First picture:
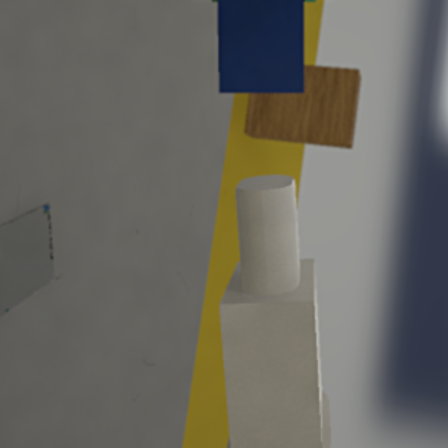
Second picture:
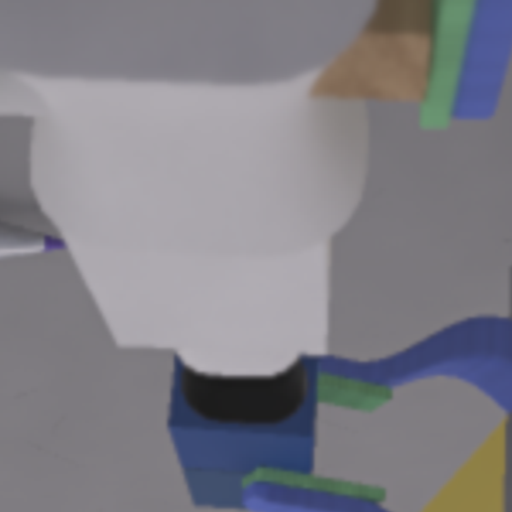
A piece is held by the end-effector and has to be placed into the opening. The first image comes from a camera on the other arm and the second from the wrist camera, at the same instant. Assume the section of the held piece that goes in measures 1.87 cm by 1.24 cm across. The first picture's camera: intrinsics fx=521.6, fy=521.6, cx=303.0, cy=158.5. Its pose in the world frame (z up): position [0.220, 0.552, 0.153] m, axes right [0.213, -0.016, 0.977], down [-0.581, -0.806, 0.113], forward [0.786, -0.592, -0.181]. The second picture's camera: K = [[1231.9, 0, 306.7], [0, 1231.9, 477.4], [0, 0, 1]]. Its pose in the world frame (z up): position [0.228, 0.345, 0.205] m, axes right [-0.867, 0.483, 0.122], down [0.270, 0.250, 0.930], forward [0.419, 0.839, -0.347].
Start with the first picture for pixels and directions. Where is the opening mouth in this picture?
(265, 93)

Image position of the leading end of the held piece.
(265, 182)

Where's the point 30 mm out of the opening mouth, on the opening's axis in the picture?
(267, 231)

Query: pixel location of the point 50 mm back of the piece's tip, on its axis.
(279, 395)

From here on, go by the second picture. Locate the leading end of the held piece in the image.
(238, 335)

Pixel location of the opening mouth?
(244, 382)

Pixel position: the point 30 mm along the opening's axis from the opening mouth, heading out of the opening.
(234, 305)

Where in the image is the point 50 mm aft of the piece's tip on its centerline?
(205, 174)

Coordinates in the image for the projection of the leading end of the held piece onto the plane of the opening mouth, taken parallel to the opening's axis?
(244, 381)

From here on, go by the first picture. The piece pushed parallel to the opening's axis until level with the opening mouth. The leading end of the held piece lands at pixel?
(264, 93)

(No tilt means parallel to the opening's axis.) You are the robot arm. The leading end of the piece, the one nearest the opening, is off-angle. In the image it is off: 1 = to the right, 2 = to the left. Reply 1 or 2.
2

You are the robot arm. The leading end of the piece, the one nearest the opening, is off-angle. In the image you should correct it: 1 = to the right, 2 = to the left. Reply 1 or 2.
1

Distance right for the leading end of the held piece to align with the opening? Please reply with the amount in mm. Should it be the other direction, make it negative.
0.2

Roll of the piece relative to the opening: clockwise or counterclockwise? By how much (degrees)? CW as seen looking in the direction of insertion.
counterclockwise, 1.3°

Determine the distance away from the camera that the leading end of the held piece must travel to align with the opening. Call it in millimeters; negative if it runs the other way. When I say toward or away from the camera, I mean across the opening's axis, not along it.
0.0

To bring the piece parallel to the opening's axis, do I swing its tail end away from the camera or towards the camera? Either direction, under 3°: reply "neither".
neither

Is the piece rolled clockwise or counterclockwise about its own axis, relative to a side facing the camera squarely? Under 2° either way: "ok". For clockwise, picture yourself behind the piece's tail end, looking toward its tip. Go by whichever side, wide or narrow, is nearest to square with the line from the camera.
counterclockwise

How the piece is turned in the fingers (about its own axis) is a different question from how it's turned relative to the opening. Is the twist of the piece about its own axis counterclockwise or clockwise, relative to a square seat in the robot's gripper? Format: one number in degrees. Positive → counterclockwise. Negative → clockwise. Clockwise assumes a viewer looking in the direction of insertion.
-3.1

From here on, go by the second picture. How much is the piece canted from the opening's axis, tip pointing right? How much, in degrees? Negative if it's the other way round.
1.5

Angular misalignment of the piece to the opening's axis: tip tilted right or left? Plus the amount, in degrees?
right, 1.5°
